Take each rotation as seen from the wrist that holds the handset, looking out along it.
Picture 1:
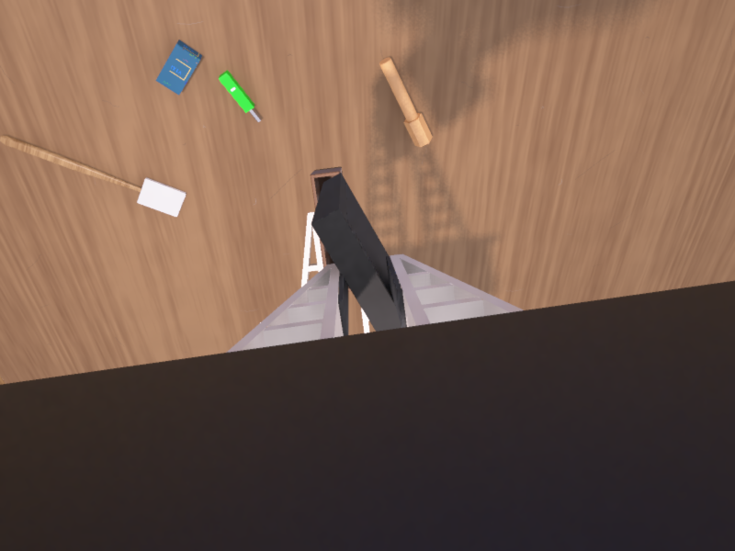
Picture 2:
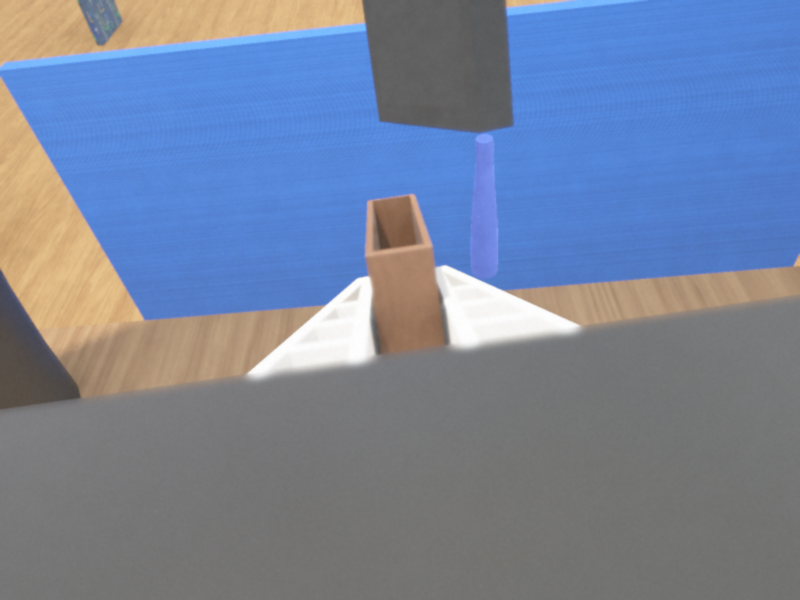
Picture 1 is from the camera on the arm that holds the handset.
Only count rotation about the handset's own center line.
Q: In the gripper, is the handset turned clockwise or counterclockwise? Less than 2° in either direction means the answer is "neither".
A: counterclockwise
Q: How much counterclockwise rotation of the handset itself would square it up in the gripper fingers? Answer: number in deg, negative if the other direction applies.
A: -22
